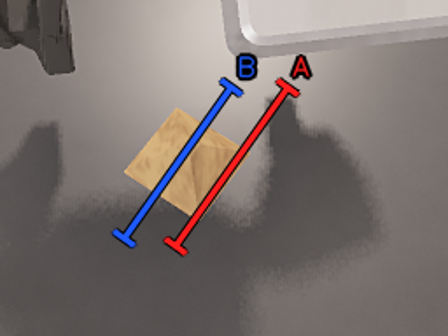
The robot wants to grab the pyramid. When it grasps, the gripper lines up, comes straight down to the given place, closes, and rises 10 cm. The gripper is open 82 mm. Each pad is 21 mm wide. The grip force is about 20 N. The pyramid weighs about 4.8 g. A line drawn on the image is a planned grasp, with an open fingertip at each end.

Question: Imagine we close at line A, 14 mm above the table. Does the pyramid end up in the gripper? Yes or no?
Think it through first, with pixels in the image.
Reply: Open fingertips: [175, 246] and [287, 87]
Way in: clear.
Between the pads: nothing. They close 4 mm short of it.
Answer: No
